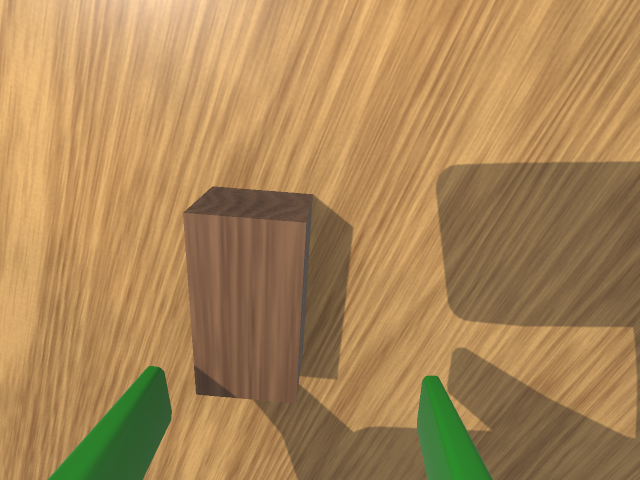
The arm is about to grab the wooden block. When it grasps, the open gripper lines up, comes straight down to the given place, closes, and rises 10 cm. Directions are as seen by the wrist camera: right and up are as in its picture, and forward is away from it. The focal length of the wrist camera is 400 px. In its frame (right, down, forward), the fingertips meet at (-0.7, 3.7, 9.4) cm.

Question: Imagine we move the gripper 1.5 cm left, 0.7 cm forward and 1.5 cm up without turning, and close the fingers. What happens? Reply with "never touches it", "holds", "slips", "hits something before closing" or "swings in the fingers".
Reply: holds
